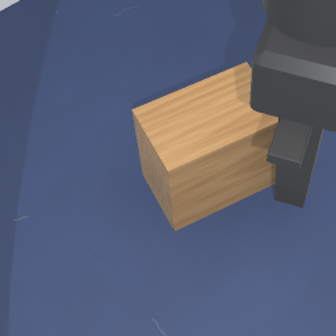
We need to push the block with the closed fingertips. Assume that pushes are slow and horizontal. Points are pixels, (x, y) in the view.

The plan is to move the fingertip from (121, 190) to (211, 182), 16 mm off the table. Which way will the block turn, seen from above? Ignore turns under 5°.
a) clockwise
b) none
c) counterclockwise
c
